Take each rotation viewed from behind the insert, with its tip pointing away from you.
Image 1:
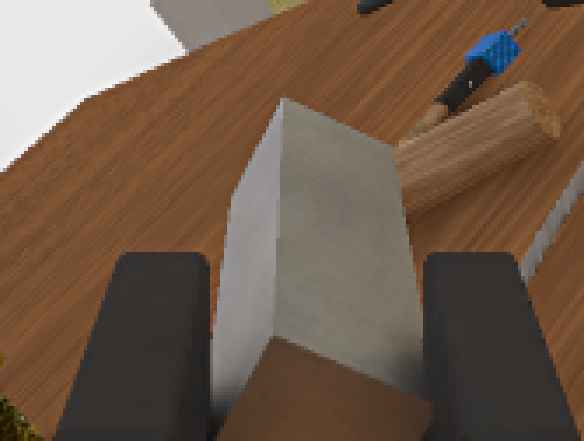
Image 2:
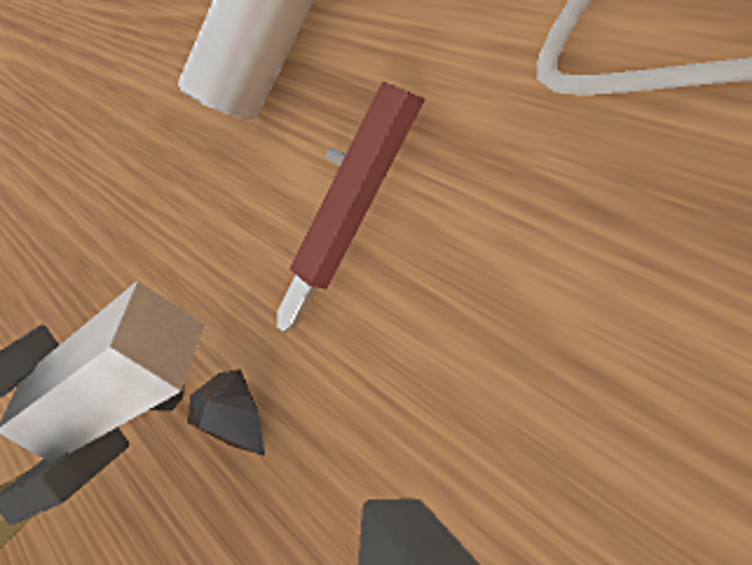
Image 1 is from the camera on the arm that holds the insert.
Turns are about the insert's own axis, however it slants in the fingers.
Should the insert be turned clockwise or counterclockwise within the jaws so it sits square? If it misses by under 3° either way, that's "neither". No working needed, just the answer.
counterclockwise
